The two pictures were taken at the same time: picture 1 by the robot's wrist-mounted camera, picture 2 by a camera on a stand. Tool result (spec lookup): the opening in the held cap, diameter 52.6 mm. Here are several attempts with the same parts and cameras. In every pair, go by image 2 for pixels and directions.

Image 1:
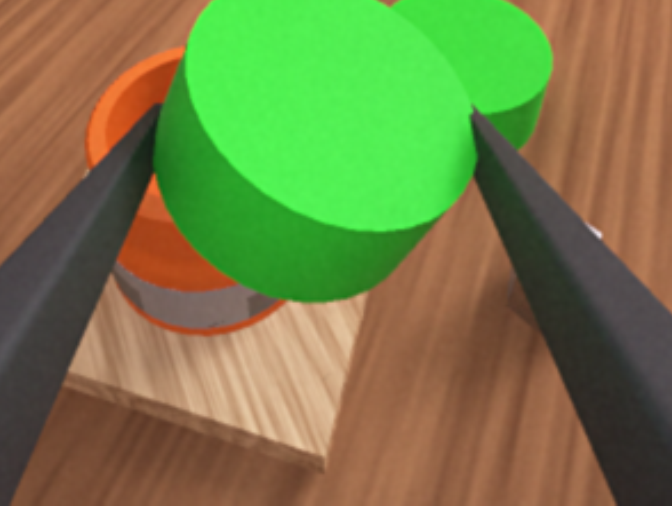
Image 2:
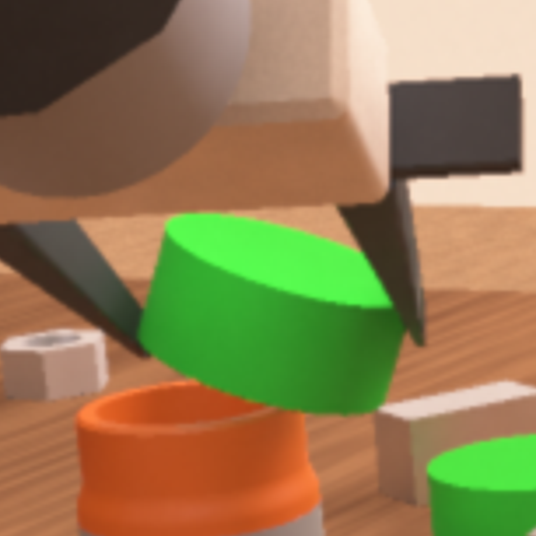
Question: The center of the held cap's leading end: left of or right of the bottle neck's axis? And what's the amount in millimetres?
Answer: right, 17 mm
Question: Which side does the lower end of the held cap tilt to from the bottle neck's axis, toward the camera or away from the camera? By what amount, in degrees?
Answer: away, 6°
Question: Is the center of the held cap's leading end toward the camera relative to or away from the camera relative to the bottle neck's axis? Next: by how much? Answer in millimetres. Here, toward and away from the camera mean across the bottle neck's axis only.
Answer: toward, 25 mm

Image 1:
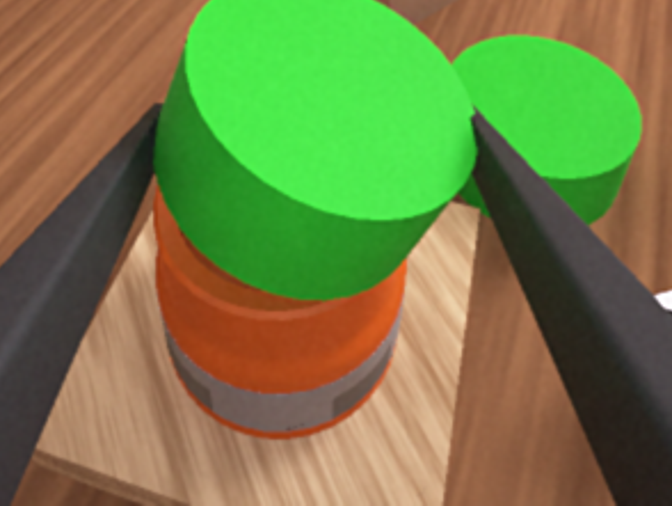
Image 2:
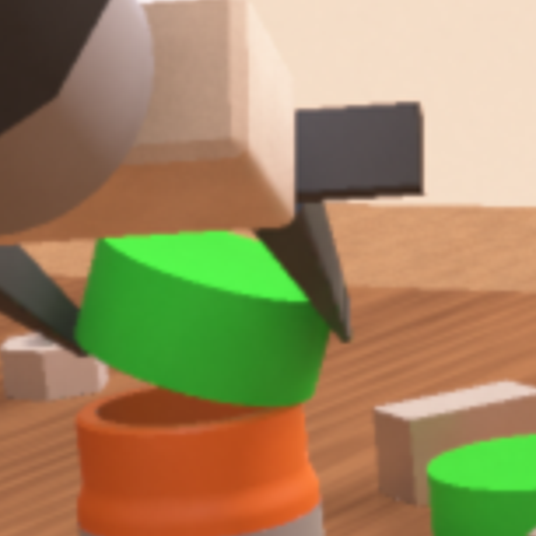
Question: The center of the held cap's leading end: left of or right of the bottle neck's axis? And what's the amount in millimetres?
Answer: right, 2 mm
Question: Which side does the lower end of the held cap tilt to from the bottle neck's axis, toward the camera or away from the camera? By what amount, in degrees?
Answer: away, 5°
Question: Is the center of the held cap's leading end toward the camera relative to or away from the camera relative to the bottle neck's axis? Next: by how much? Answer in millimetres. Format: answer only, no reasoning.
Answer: 0 mm

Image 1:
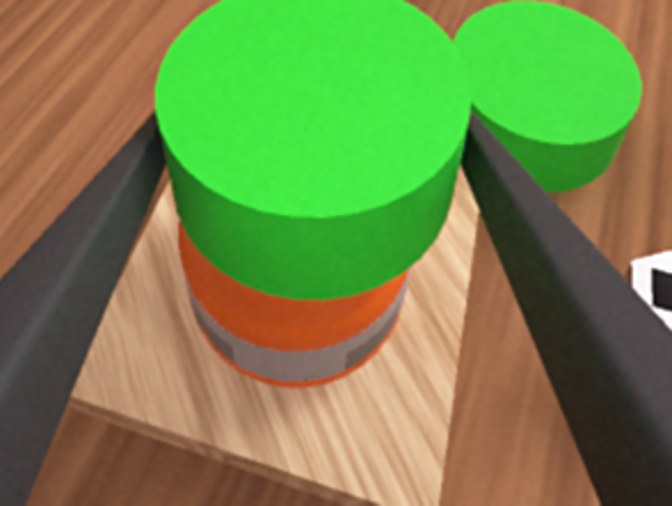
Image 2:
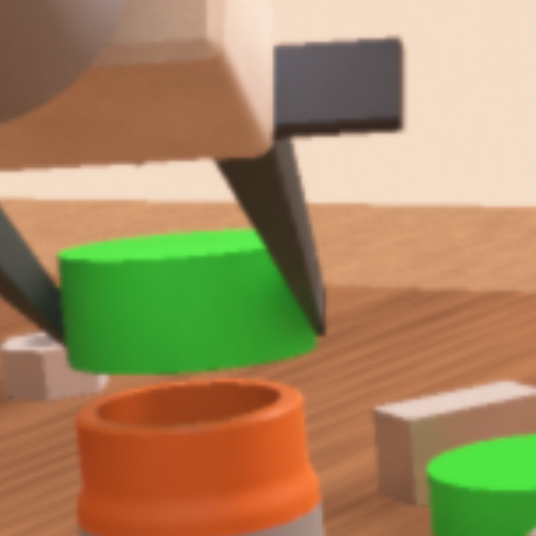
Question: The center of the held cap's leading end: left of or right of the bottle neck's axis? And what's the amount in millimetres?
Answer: right, 2 mm
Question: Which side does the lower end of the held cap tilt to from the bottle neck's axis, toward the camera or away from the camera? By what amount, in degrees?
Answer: toward, 3°
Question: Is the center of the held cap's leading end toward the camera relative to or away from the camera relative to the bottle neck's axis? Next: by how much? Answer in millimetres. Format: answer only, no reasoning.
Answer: toward, 7 mm

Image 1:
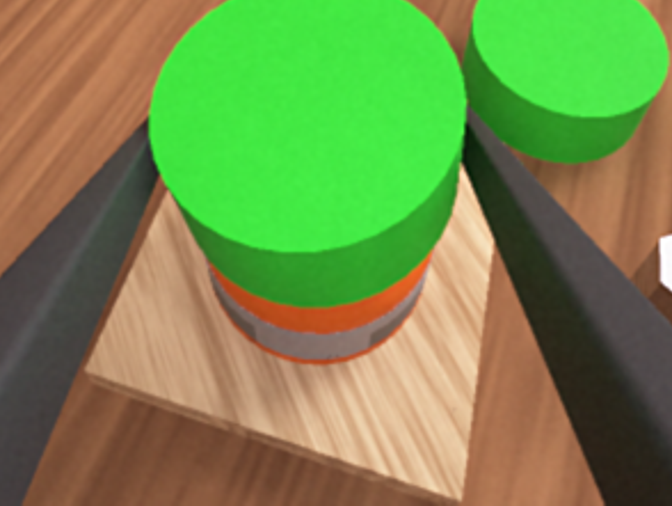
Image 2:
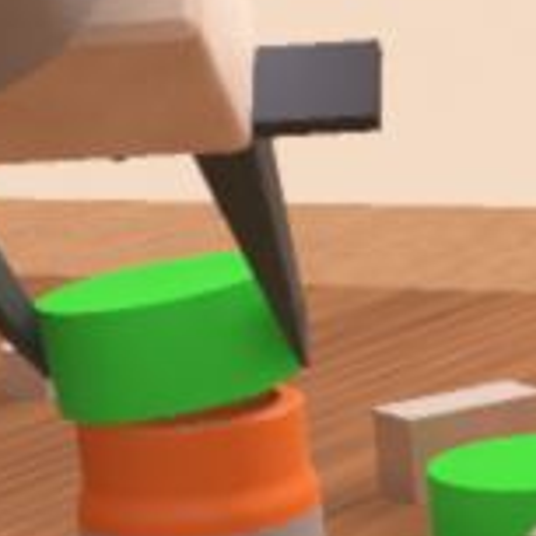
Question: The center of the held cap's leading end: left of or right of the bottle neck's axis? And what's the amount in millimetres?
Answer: left, 1 mm
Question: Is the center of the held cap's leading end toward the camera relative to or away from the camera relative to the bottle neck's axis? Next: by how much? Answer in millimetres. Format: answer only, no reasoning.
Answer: toward, 5 mm
